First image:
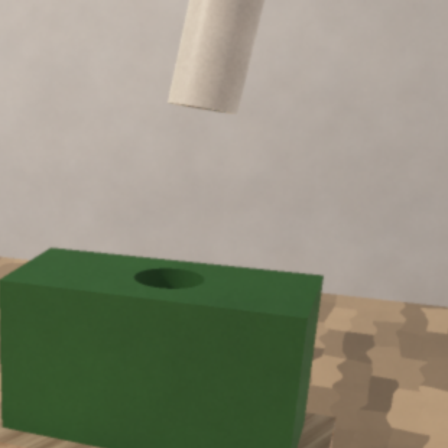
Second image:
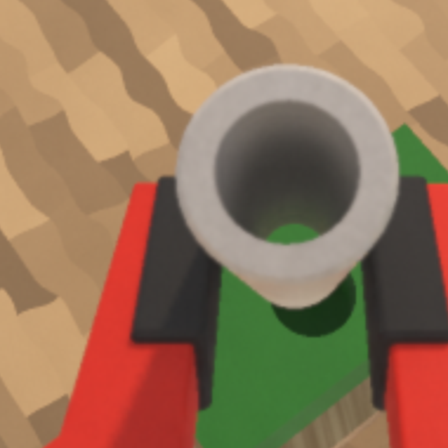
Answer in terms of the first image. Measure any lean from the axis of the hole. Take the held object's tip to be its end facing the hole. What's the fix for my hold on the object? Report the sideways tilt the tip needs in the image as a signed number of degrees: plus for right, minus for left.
9.2°

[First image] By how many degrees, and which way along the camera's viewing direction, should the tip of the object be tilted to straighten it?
6.9° away from the camera

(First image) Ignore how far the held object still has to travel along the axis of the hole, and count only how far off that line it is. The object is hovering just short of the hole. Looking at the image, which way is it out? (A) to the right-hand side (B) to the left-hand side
A
